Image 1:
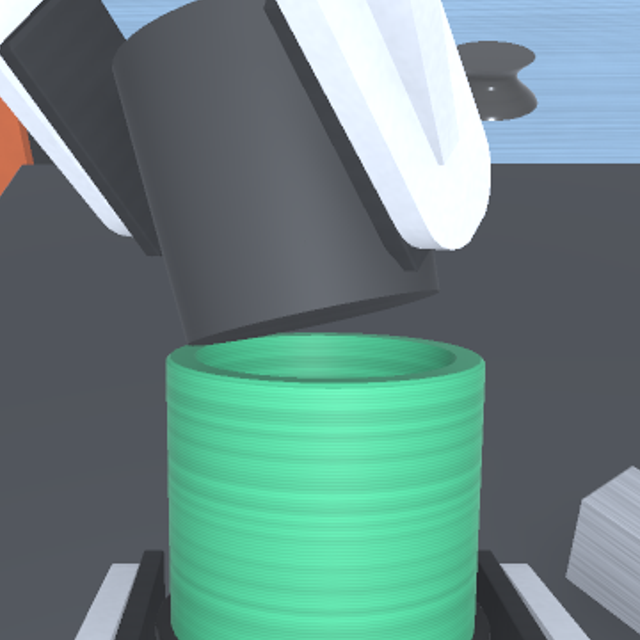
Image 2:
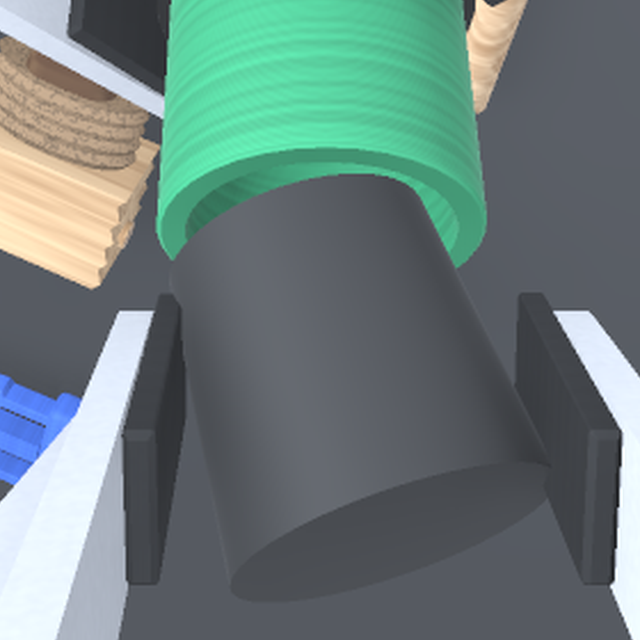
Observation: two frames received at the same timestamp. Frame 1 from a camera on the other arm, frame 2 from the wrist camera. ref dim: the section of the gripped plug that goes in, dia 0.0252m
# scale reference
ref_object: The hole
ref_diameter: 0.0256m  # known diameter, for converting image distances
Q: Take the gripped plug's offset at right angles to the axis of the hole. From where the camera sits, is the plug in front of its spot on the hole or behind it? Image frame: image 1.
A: in front
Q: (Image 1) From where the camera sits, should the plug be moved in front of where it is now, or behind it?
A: behind
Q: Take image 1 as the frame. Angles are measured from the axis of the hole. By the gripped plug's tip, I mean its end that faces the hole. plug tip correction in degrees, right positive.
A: -12
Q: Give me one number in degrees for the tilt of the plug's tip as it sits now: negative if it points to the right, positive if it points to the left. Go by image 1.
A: -12°
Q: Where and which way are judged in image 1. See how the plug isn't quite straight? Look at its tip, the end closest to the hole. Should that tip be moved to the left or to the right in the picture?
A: Left
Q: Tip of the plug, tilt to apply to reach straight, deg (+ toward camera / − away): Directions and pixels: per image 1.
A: -11°
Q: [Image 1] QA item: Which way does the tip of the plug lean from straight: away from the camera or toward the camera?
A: The tip leans 11° toward the camera.
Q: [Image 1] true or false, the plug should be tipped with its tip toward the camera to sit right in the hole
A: false
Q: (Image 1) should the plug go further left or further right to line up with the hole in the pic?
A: further right
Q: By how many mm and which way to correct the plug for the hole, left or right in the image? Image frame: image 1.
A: 1.1 mm right
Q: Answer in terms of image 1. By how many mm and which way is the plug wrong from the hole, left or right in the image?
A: 1.1 mm left
